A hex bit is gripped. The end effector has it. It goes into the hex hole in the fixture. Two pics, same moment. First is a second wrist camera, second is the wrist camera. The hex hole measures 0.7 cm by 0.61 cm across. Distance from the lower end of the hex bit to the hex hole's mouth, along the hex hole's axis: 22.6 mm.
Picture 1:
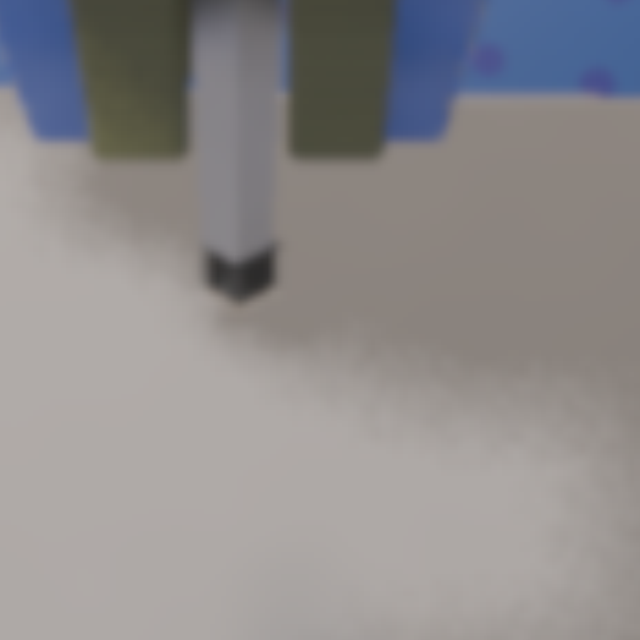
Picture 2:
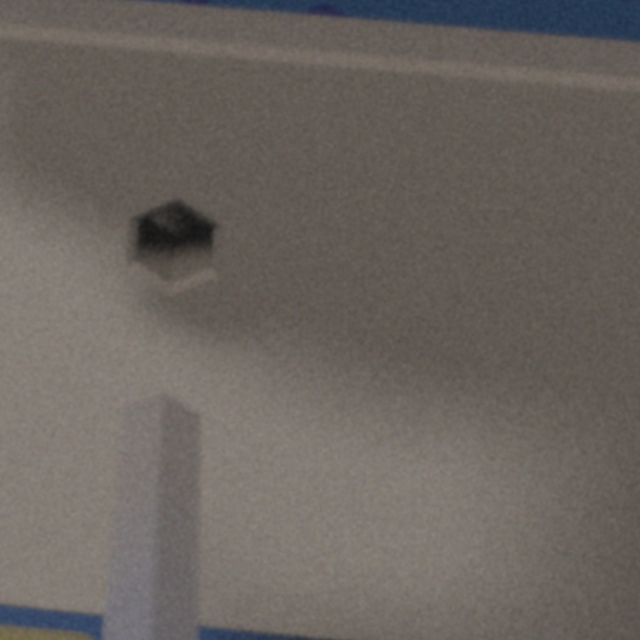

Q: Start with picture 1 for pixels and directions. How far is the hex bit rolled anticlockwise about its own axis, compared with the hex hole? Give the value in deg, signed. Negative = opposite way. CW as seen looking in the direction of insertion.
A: 1
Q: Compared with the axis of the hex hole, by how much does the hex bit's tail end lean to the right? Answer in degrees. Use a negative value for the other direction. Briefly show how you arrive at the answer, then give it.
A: Tip at [237, 226]
30 mm back along its center line: [237, 82]
If it were straight, that would be at [230, 82]
The difference has a component of 7.1 px to the right
At about 15.14 px/mm, that's 7.1 / 15.14 = 0.5 mm
Its tail end leans asin(0.5 / 30) = 1° that way, so its tip points to the left
So: 1
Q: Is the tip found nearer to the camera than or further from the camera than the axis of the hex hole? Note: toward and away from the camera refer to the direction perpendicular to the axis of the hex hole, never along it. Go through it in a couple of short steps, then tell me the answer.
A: Picture 1: tip at [237, 226], hex hole at [240, 266]
Picture 2: tip at [160, 429], hex hole at [174, 247]
Let g be the gap along the axis, d the offset away from picture 1's camera, and s the offset to the right in picture 1
s ≈ -0.1 mm
In picture 1 it looks 3.2 mm out along the axis: 0.3 g + 0.95 d = 3.2
In picture 2 it looks 12.8 mm out along the axis: 0.41 g - 0.91 d - 0.05 s = 12.8
Solving: g = 22.7 mm, d = -3.8 mm
So: Nearer
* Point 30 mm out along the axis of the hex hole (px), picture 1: [235, 148]
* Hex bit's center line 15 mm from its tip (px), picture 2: [154, 546]
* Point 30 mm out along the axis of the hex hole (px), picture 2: [158, 432]
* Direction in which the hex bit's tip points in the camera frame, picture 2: [0.09, -0.35, 0.93]
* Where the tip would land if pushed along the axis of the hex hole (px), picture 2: [171, 291]
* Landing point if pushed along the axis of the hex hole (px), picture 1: [240, 308]
